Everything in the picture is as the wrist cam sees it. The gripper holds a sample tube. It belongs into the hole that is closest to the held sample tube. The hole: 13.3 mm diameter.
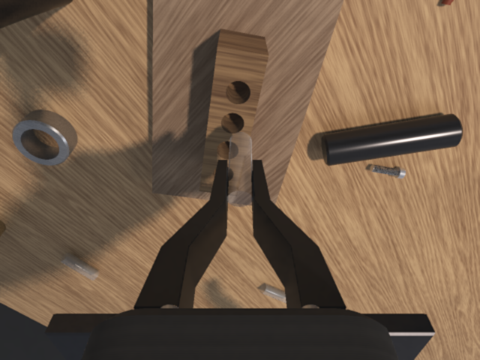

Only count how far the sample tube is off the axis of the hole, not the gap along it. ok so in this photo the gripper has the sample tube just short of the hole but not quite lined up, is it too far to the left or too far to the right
too far to the right

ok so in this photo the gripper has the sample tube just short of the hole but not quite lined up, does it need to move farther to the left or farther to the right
farther to the left

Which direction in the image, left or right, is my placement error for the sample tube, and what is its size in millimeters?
Right, 4.6 mm

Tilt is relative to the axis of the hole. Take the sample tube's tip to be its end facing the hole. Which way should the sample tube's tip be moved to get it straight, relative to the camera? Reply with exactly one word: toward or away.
away

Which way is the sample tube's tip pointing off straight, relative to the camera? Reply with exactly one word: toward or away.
toward

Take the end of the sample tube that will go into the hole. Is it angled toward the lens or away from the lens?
Toward the lens

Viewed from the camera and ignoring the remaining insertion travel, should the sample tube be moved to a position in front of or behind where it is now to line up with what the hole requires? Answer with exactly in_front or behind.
behind

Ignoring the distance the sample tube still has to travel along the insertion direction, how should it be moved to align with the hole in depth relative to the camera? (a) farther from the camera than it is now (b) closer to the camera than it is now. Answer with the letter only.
a
